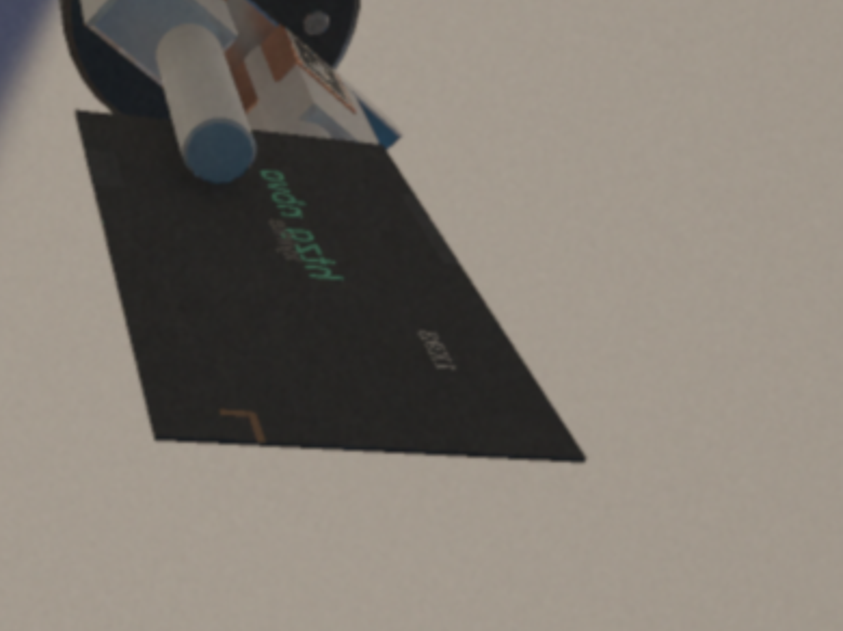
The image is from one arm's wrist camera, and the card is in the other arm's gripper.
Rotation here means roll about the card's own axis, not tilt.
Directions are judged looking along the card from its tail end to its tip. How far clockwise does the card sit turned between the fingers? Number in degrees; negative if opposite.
32
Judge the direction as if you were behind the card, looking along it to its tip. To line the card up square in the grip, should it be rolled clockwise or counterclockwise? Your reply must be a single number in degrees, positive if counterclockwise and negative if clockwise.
32
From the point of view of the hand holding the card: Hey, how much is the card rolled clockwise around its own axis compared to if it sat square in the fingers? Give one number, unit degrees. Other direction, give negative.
32
